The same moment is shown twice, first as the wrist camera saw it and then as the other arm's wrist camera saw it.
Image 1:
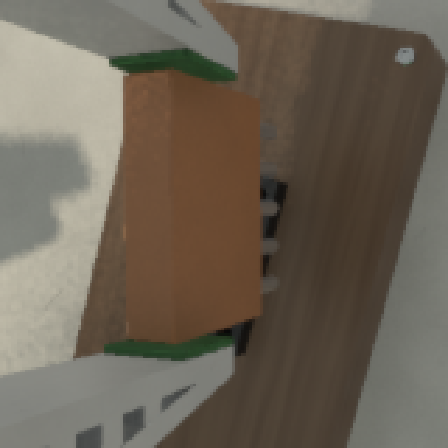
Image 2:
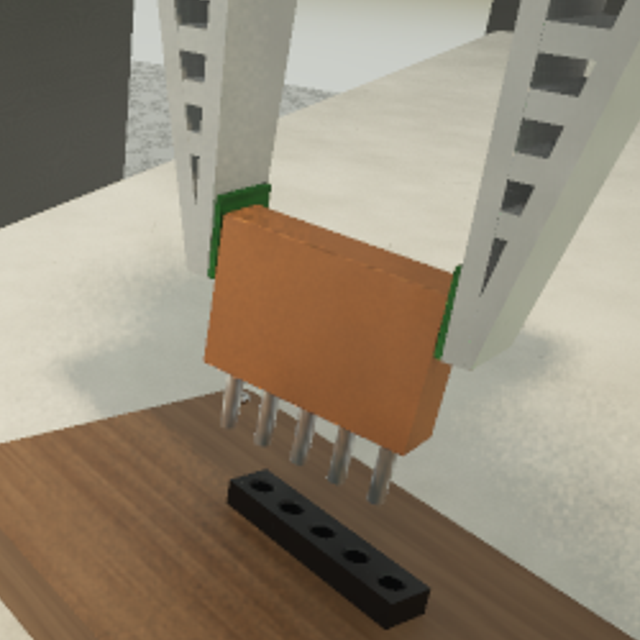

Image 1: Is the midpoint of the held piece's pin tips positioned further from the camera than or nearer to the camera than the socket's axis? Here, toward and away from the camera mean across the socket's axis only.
nearer

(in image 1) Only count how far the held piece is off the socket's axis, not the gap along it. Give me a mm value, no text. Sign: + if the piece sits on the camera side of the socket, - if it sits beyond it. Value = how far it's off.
10.0

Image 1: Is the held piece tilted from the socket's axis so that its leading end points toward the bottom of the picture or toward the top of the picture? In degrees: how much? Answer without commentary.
up, 3 degrees

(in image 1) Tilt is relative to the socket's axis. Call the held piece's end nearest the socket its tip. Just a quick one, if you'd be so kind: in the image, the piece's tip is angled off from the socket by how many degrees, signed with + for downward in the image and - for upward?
-3°

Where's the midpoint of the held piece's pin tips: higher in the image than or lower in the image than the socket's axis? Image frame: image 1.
higher

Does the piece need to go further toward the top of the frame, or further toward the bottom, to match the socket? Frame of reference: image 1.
Further toward the bottom

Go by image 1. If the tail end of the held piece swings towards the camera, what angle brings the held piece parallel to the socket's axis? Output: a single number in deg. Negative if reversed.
1

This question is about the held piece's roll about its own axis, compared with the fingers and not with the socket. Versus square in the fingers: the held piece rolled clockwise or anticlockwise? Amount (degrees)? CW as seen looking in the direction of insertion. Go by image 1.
0 degrees

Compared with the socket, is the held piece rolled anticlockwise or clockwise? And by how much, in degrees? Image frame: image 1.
anticlockwise, 15 degrees
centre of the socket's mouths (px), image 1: (239, 265)
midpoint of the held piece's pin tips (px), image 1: (271, 208)
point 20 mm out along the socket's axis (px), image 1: (187, 269)
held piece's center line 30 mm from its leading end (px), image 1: (186, 207)
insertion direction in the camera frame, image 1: [0.36, 0.02, 0.93]
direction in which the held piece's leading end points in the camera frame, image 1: [0.37, -0.02, 0.93]
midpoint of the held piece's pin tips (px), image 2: (298, 460)
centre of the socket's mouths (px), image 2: (323, 529)
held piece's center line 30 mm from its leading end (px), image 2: (331, 304)
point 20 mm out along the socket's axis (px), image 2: (343, 424)
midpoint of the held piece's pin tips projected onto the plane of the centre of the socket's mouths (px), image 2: (295, 480)
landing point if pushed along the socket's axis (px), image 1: (280, 208)

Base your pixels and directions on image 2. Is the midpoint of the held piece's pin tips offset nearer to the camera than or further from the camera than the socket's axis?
further

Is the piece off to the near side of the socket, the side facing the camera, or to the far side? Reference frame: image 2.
far
